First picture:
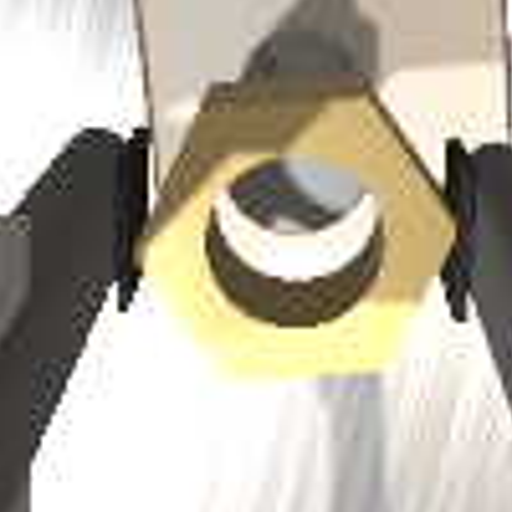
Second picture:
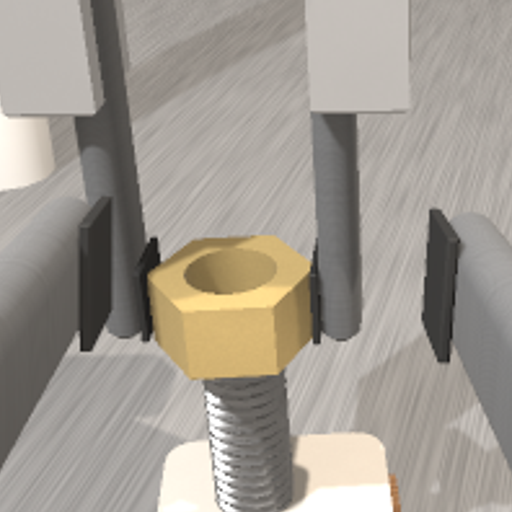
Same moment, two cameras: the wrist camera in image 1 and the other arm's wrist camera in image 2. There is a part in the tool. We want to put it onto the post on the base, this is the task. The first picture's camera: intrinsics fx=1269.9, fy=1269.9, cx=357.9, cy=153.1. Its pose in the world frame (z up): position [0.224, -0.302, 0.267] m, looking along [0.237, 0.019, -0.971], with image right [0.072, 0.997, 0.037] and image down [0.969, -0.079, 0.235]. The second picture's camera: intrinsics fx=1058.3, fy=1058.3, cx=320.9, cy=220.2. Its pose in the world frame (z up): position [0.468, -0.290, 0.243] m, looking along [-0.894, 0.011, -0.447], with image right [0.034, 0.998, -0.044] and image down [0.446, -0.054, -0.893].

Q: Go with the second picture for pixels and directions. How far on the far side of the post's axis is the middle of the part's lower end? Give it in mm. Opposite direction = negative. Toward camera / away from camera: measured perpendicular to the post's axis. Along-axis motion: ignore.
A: -5.2
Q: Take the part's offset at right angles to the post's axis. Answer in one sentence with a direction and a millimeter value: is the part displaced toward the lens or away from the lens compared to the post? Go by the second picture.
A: It is displaced 5.2 mm toward the lens.
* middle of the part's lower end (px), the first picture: (296, 202)
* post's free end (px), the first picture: (296, 161)
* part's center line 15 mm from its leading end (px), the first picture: (295, 238)
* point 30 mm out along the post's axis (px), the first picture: (293, 232)
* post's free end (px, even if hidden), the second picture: (239, 324)
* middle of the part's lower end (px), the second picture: (237, 336)
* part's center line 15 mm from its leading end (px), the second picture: (231, 278)
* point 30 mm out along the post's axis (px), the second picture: (228, 206)
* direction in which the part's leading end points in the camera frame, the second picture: [0.04, 0.89, 0.45]
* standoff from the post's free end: 0.2 mm
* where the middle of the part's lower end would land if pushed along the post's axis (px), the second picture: (237, 337)
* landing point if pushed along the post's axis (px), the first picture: (296, 202)
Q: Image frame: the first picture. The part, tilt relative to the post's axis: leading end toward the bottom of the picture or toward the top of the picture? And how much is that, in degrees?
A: 0°
